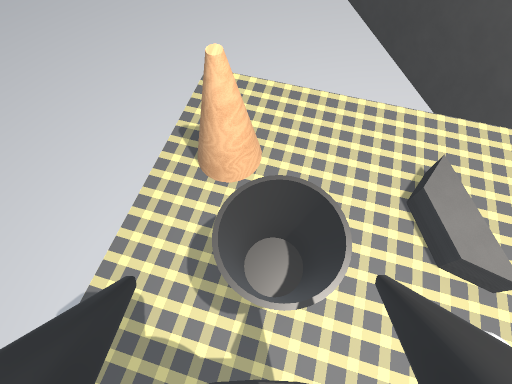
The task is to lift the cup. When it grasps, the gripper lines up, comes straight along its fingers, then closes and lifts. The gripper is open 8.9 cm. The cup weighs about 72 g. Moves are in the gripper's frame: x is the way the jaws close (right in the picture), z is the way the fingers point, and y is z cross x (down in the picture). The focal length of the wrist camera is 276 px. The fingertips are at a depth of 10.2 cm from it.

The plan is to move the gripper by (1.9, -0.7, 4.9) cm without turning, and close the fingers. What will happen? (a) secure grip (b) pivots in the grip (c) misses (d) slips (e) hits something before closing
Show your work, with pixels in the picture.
Open fingertips: (207, 206) and (377, 205)
Their height above the table: 11.9 cm
Way in: clear.
Between the pads: nothing. They close 3.4 cm to the side of it.
Answer: c
